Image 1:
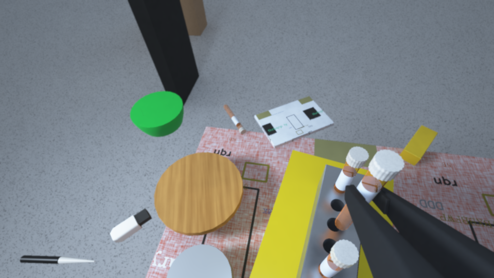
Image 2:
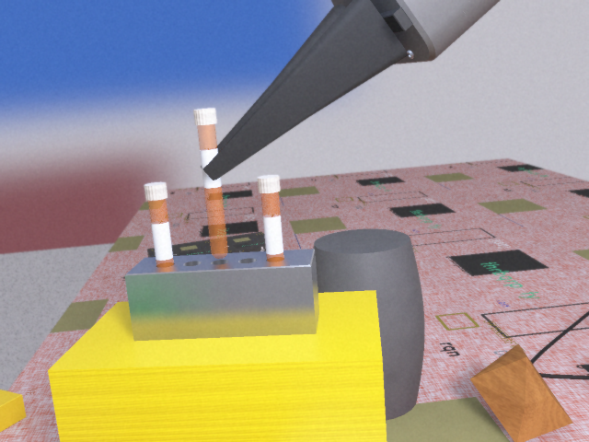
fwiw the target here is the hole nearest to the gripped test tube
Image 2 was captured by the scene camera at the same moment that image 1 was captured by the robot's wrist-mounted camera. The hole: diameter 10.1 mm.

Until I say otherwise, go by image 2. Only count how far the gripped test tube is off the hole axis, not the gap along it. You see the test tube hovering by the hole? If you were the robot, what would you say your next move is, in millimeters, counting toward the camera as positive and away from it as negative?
+4.0 mm

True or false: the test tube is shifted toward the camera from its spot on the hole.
False
